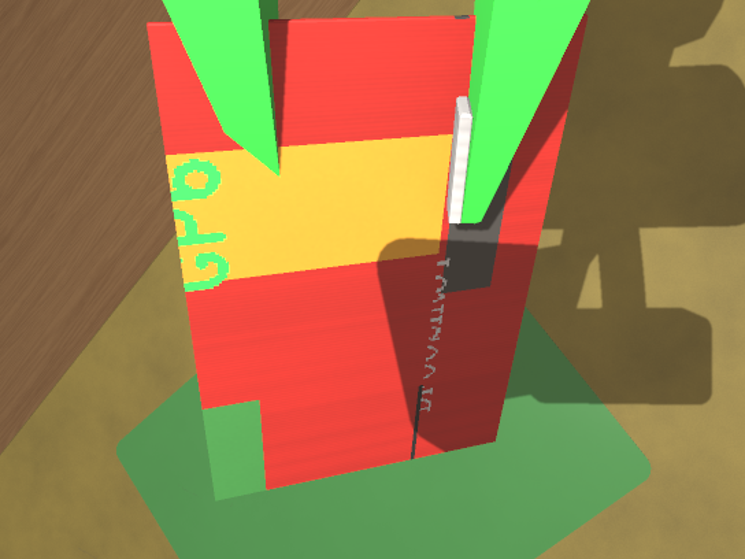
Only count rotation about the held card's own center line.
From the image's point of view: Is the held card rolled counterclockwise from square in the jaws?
yes
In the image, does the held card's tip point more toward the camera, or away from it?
away
